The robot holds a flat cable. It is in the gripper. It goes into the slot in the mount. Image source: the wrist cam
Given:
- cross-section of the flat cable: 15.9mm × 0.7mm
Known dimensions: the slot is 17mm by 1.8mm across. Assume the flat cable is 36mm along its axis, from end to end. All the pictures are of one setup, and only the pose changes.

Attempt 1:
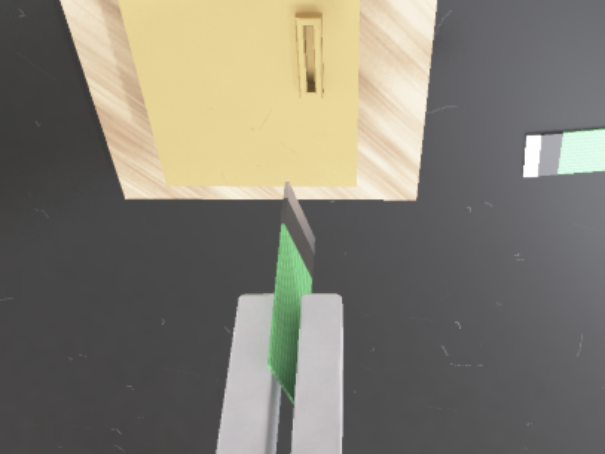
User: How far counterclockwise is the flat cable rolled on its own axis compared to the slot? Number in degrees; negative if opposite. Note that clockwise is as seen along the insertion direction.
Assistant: 15

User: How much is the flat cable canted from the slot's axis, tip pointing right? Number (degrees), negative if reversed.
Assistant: 0

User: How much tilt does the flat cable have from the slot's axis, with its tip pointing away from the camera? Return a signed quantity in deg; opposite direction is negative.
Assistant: 0
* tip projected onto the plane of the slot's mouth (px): (309, 94)
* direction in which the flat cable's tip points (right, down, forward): [-0.01, -0.70, 0.72]

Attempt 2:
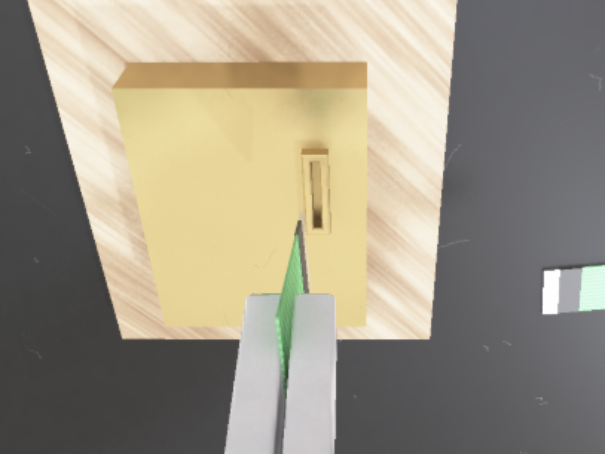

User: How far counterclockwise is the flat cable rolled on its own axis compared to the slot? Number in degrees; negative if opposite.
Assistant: 4

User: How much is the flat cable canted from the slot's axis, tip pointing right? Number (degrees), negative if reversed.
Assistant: 2

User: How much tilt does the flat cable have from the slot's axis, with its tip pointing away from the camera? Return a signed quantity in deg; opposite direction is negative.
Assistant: 13
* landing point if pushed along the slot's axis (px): (310, 207)
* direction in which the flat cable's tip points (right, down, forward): [0.02, -0.35, 0.94]

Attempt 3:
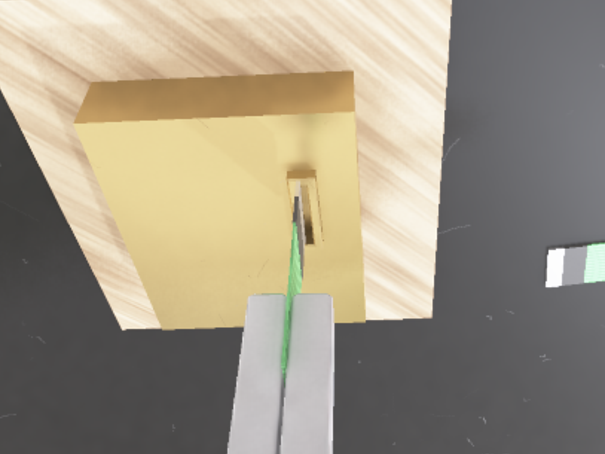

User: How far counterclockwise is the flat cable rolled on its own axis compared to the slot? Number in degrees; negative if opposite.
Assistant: -2

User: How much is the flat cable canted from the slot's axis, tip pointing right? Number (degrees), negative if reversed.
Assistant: 1

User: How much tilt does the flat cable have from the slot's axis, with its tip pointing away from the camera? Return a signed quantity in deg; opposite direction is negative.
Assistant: 0
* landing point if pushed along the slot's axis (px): (301, 197)
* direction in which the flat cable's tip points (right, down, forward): [-0.01, -0.70, 0.72]

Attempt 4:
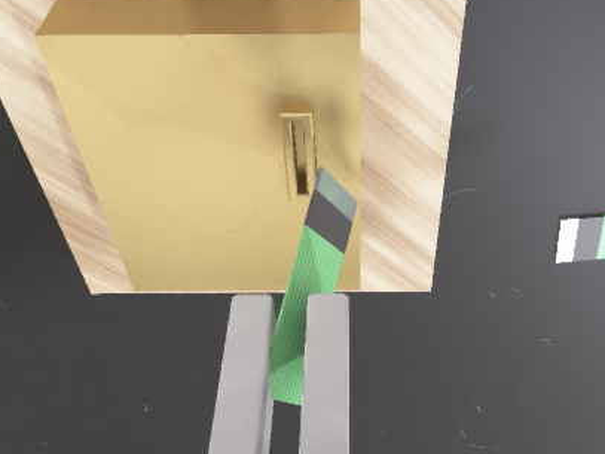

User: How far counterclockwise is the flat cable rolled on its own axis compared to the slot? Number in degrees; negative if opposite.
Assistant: 18

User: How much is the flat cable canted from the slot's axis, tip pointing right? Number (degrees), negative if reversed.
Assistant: 12

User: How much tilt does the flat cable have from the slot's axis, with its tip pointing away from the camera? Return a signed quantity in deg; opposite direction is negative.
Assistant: -28
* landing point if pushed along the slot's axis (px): (340, 173)
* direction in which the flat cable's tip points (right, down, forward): [0.24, -0.92, 0.32]

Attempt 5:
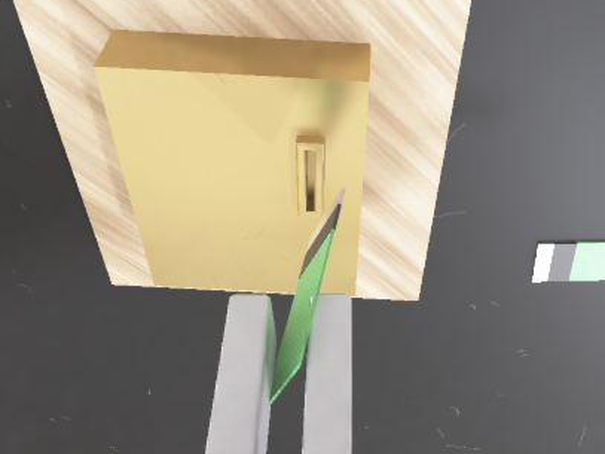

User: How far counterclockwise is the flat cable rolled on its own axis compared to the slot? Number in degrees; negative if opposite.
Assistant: -22

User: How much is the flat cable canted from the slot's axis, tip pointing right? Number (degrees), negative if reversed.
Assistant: 7

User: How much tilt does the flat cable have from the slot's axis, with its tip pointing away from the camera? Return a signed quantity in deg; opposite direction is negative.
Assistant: 1
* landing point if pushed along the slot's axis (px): (330, 176)
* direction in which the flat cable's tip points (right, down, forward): [0.16, -0.67, 0.73]

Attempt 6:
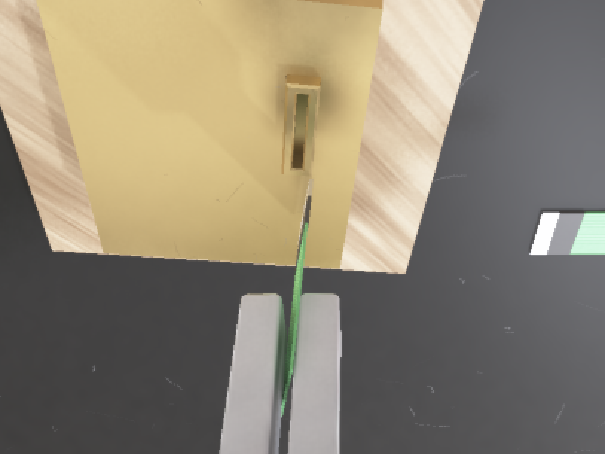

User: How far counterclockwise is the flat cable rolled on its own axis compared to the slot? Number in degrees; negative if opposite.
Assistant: -3

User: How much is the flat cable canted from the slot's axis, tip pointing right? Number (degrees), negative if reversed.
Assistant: 2

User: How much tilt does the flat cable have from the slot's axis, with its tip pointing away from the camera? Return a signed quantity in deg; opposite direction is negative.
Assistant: 0
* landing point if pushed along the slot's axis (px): (306, 206)
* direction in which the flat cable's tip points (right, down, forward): [0.03, -0.73, 0.68]

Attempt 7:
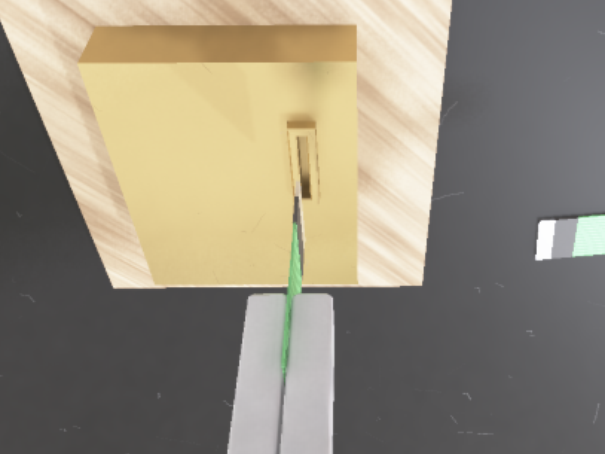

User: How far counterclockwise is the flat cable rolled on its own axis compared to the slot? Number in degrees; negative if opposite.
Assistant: 0

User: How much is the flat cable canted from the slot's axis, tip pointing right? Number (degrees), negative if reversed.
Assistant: 0

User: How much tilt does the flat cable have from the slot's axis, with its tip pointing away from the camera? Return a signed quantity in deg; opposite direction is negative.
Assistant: 0
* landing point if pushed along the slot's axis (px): (303, 170)
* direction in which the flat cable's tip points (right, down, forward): [-0.01, -0.70, 0.72]

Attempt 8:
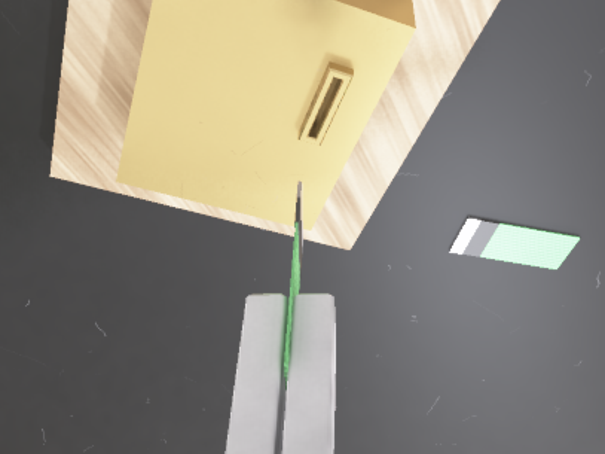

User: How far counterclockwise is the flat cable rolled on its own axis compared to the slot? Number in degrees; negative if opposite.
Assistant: 19

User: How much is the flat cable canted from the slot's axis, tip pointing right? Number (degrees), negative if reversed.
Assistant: 0

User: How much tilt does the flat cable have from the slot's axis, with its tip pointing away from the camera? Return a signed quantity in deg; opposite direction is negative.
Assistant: 1
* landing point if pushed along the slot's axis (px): (307, 119)
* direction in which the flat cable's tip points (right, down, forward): [-0.01, -0.69, 0.72]
